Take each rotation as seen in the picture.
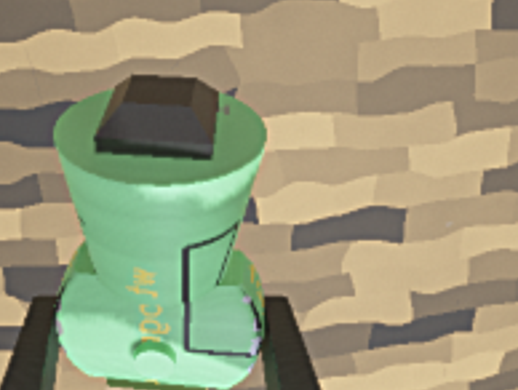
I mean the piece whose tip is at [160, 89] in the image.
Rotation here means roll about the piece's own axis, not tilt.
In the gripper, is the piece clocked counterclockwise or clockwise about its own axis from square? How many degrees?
clockwise, 7 degrees
